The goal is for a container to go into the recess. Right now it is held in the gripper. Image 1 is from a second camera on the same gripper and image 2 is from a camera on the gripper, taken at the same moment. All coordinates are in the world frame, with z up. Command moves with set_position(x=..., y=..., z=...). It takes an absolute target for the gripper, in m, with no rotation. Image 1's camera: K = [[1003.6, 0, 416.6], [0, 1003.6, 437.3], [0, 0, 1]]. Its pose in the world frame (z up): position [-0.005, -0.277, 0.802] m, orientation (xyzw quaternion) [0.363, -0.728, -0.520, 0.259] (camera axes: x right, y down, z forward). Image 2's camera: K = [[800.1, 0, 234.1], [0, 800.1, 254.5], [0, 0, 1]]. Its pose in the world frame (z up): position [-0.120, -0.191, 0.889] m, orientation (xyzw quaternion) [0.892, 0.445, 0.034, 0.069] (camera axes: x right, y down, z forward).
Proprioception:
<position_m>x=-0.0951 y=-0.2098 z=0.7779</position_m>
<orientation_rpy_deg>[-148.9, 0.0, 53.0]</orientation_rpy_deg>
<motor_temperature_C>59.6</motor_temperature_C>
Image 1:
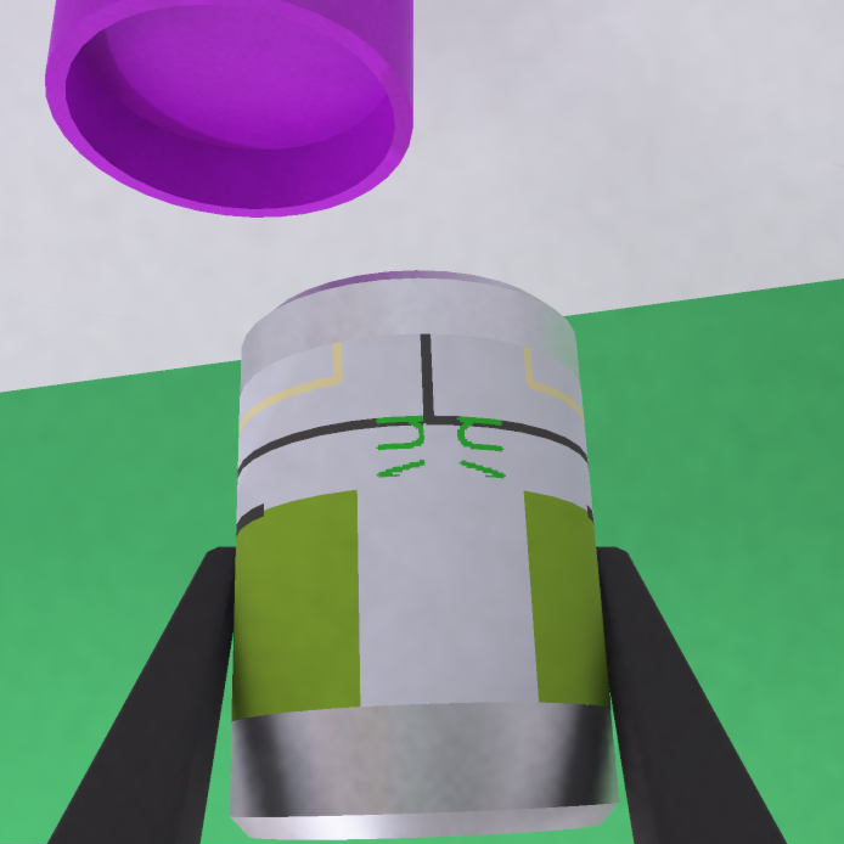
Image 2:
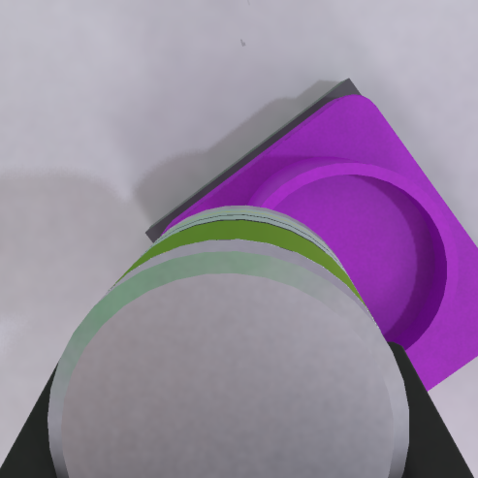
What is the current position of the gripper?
x=-0.0951 y=-0.2098 z=0.7779

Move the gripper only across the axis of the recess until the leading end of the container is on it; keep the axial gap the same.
set_position(x=-0.0825, y=-0.1901, z=0.7779)

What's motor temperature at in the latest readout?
59.6 C

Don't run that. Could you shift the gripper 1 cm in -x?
set_position(x=-0.1051, y=-0.2098, z=0.7779)
